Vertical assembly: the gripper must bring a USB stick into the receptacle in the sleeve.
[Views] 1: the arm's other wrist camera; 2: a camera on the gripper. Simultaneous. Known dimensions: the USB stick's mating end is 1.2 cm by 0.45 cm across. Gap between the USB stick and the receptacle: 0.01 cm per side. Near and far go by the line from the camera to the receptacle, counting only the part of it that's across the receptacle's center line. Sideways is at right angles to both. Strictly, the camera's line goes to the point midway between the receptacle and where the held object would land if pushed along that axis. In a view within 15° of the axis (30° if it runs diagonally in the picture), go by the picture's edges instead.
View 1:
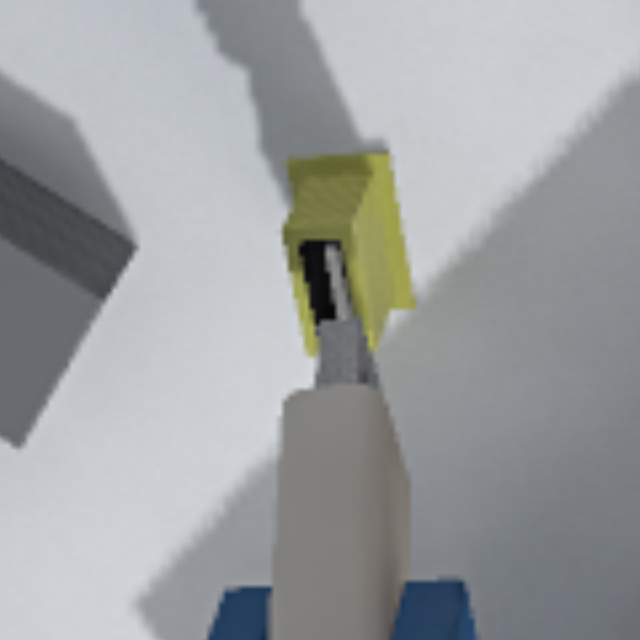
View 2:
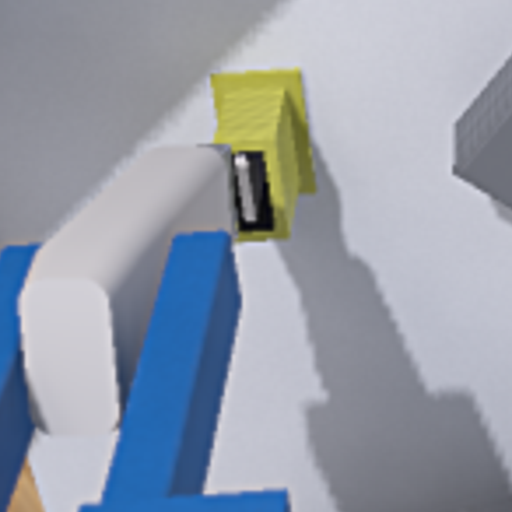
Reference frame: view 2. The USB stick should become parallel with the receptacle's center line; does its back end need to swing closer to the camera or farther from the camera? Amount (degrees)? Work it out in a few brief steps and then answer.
Tip at (216, 191)
50 mm back along its center line: (70, 357)
If it were straight, that would be at (139, 491)
The difference has a component of 101.3 px closer to the camera
At about 8.32 px/mm, that's 101.3 / 8.32 = 12.2 mm
Its back end leans asin(12.2 / 50) = 14° that way, so its tip points farther from the camera
Answer: 14 degrees farther
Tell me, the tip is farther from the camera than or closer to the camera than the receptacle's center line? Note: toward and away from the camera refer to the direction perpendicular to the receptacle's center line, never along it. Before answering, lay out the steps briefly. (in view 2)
View 2: tip at (216, 191), receptacle at (251, 192)
View 1: tip at (351, 357), receptacle at (328, 292)
Let g be the gap along the axis, d the offset away from view 2's camera, and s the offset to the right in view 2
s ≈ -4.2 mm
In view 2 it looks 0.7 mm out along the axis: 0.57 g + 0.82 d + 0.01 s = 0.7
In view 1 it looks 5.4 mm out along the axis: 0.51 g - 0.85 d + 0.15 s = 5.4
Solving: g = 6.2 mm, d = -3.4 mm
Answer: closer
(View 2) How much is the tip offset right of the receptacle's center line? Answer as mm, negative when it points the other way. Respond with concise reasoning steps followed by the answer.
Tip at (216, 191), receptacle at (251, 192)
Gap along the axis ≈ 6.2 mm
Pushed straight in, it lands at (224, 163)
Its miss has a component of 33.6 px left
Scale that way ≈ 8.03 px/mm
Offset = 33.6 / 8.03 = 4.2 mm
Answer: -4.2
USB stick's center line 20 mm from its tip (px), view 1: (346, 507)
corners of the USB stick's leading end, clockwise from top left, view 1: (318, 319), (361, 314), (383, 393), (342, 398)
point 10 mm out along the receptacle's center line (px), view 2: (241, 239)
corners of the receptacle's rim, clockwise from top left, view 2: (226, 152), (263, 149), (276, 230), (239, 233)
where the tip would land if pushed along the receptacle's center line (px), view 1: (361, 328)
